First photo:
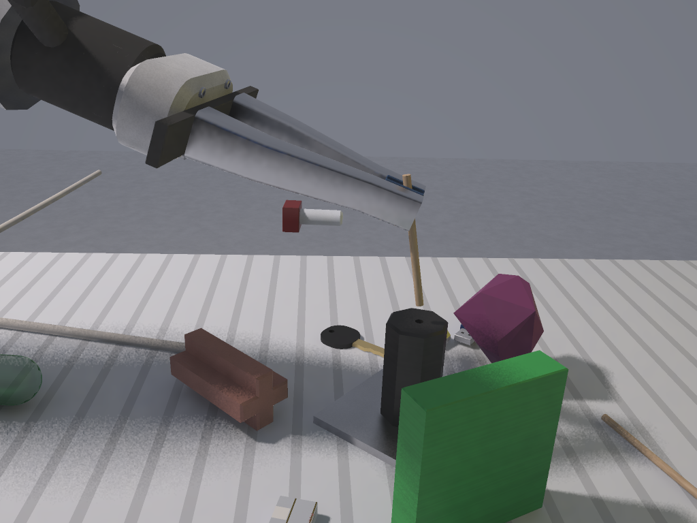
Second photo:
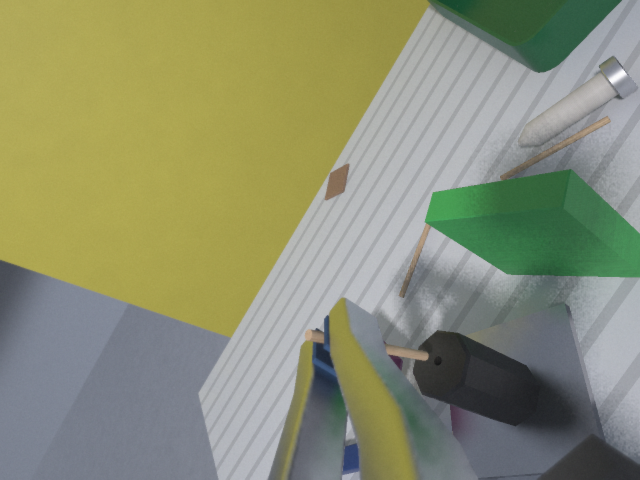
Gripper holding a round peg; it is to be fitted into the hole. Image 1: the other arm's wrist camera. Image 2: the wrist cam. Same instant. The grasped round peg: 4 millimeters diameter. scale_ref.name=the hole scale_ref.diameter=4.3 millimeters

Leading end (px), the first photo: (419, 304)
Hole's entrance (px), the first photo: (419, 321)
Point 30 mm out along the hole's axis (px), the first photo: (423, 268)
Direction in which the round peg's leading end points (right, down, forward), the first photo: [0.13, 0.95, 0.30]
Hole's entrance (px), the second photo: (437, 360)
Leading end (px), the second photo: (424, 355)
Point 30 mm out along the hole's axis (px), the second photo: (391, 341)
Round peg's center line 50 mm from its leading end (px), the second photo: (343, 341)
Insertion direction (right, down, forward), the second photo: [0.77, 0.40, 0.49]
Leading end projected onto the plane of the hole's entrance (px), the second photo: (438, 361)
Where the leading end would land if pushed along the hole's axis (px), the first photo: (418, 321)
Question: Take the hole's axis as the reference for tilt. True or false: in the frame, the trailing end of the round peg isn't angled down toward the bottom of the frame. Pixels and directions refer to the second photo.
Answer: False
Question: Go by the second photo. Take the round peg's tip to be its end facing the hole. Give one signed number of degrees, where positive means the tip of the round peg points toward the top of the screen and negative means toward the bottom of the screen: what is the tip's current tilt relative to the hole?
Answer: 7.5
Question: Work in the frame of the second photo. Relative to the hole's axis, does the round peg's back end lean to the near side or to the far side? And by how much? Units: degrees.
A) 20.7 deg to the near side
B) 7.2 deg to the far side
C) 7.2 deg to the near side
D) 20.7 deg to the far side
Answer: C
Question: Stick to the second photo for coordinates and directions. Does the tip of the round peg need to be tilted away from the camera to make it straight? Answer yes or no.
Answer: no
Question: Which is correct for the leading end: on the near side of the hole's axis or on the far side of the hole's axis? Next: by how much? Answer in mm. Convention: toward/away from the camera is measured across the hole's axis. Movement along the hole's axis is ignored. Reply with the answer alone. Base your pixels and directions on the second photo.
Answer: Near side, 0.4 mm
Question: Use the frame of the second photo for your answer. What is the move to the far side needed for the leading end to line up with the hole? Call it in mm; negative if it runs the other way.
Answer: 0.4
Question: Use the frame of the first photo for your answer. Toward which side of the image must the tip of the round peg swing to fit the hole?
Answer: Left
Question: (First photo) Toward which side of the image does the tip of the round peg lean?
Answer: Right
